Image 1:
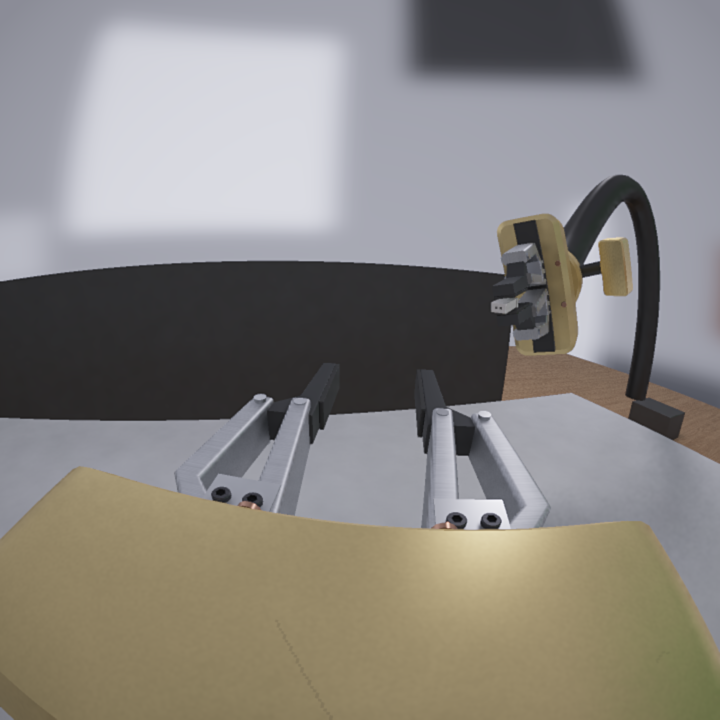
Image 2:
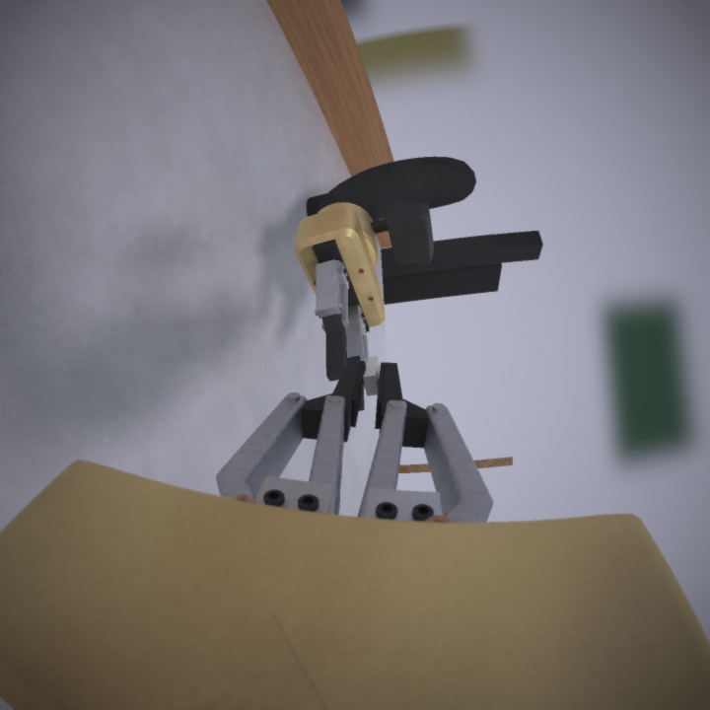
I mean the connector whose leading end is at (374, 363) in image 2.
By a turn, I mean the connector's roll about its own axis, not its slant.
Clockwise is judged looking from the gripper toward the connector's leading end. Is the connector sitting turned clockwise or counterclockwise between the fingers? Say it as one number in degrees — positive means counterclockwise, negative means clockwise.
13
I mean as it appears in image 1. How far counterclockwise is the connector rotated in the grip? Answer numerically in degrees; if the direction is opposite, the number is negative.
-13
